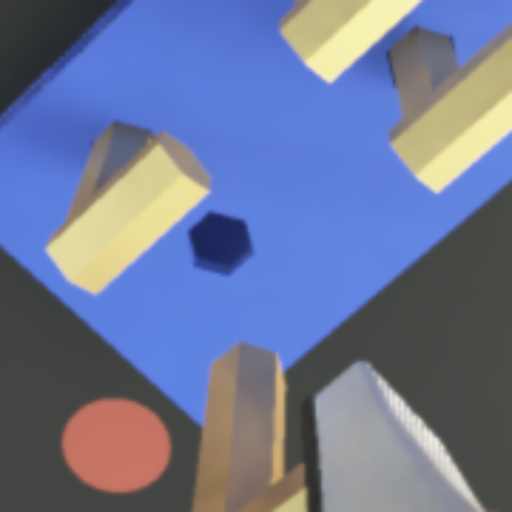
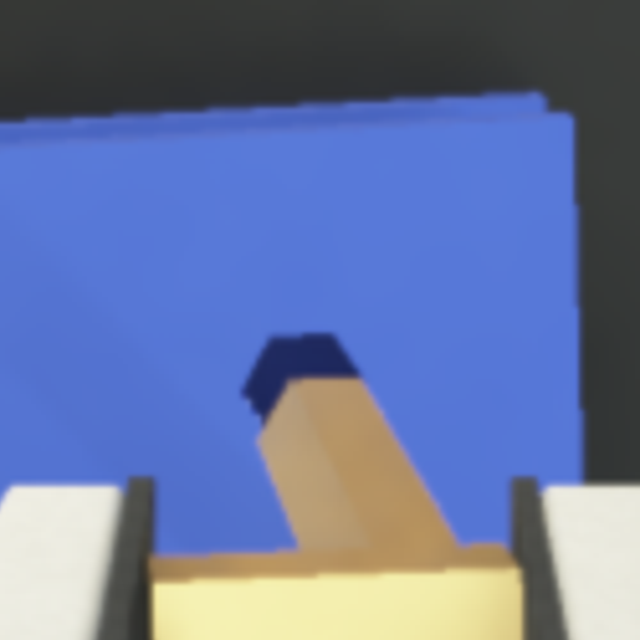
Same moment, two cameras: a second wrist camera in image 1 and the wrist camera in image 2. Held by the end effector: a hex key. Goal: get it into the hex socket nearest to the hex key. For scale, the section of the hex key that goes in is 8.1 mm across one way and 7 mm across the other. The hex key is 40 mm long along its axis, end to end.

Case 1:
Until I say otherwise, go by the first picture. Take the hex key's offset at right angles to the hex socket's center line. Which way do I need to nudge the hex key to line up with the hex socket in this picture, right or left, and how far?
Left, 4.6 mm
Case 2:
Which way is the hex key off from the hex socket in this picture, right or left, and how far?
Right, 4.6 mm
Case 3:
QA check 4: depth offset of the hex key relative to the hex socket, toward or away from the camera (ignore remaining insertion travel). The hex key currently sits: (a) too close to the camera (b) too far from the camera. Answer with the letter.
b
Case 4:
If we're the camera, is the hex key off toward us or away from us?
away from us
